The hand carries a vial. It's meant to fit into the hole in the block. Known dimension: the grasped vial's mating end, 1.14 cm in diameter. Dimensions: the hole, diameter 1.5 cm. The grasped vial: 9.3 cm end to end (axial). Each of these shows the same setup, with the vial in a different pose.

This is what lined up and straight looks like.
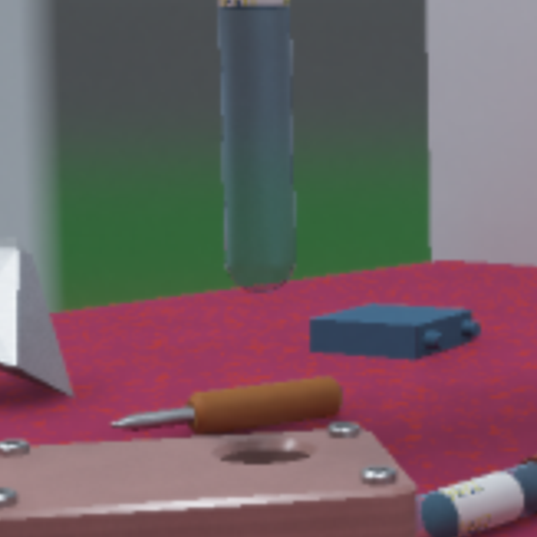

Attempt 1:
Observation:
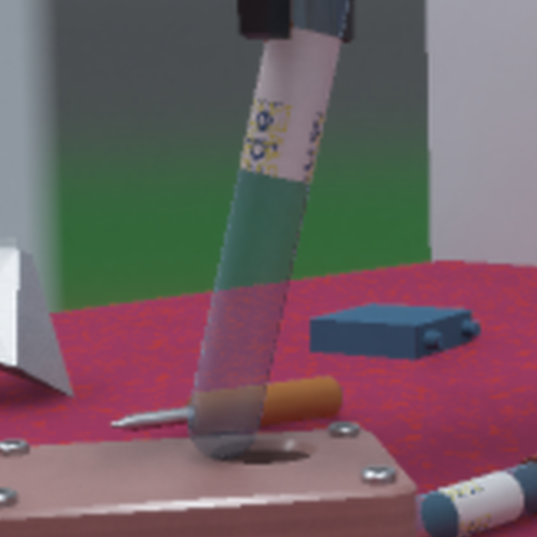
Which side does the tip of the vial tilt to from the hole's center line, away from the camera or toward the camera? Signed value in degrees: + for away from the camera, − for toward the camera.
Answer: 0

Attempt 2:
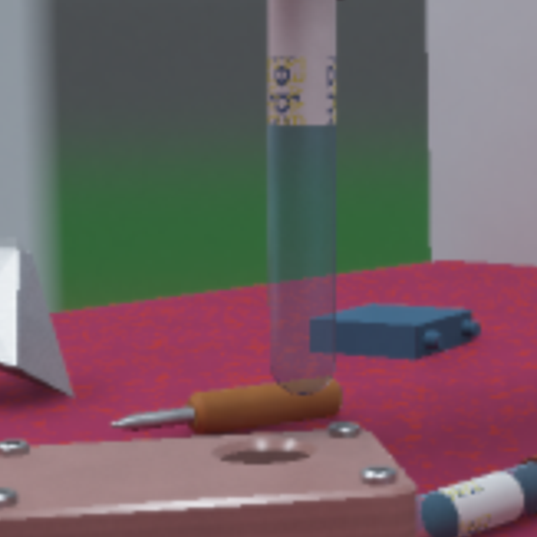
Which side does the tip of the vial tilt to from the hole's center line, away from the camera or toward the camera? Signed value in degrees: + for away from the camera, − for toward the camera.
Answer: 0

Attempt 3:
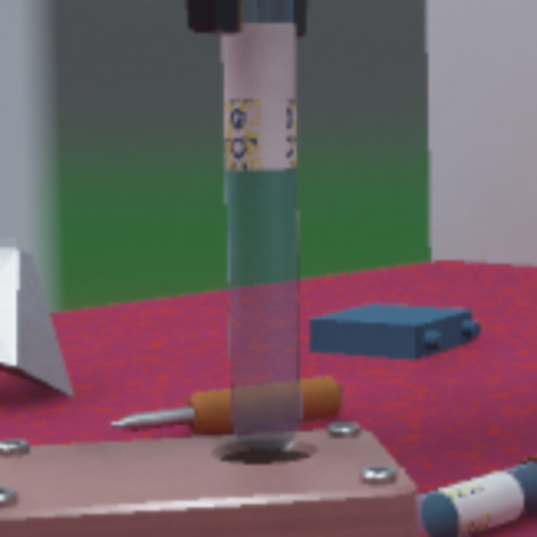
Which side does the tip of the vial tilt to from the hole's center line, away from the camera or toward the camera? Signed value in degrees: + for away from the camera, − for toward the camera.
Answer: 0

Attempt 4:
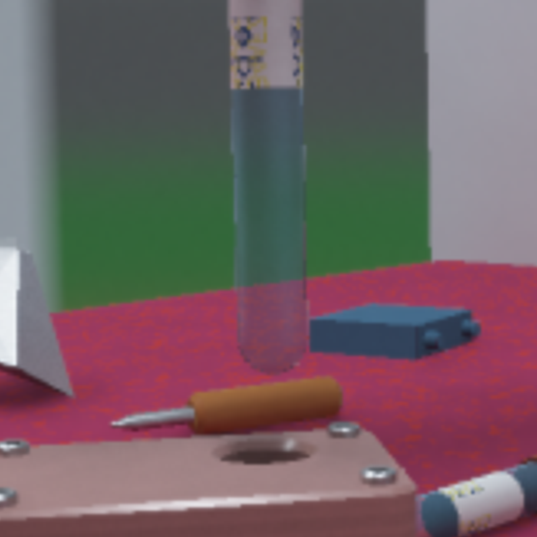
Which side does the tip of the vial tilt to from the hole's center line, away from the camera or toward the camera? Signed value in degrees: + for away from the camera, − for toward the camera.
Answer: 0

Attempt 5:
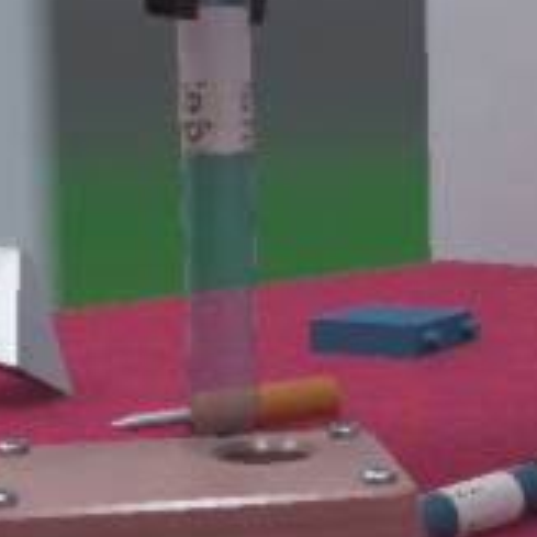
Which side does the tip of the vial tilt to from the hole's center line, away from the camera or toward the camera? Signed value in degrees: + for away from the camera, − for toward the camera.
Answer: -2

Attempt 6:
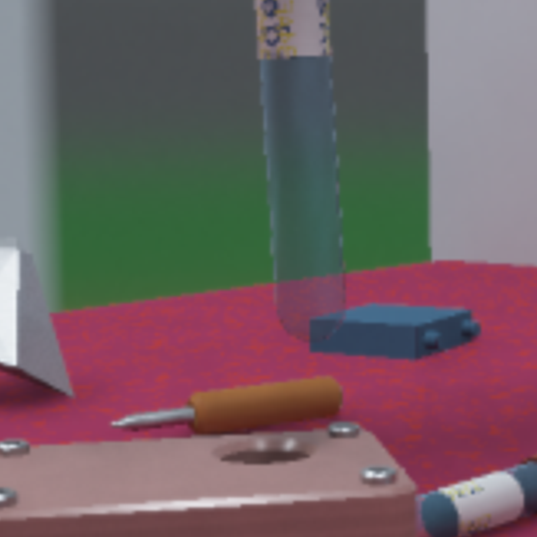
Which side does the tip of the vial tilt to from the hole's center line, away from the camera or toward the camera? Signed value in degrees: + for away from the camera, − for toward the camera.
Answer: 1

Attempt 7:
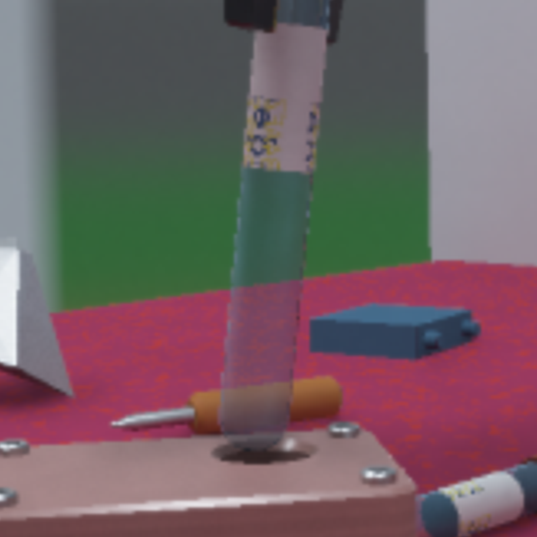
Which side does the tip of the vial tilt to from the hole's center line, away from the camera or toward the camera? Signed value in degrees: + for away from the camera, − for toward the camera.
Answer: 0
